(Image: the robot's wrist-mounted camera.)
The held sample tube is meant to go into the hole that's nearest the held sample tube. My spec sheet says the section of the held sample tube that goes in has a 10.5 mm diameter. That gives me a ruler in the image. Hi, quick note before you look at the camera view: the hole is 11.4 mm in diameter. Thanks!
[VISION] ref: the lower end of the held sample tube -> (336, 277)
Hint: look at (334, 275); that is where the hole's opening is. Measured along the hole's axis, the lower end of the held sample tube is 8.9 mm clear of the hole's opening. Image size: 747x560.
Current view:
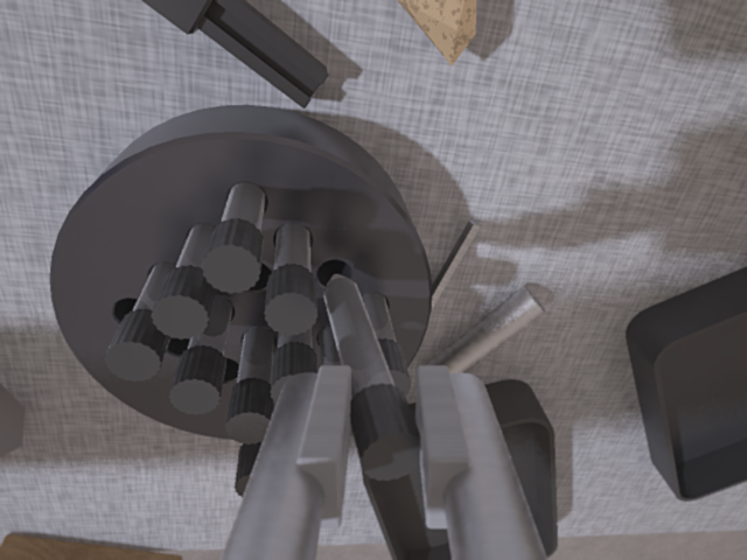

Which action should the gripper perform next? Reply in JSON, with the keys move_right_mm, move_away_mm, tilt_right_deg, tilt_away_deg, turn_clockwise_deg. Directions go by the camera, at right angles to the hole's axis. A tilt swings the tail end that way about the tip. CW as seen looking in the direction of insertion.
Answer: {"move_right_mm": -0.4, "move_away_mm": 4.6, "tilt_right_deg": -6, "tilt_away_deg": 2, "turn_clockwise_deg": 0}
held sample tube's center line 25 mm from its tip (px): (350, 321)
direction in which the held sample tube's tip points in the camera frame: [-0.23, -0.49, 0.84]
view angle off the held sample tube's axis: 30 degrees
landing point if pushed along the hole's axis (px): (334, 263)
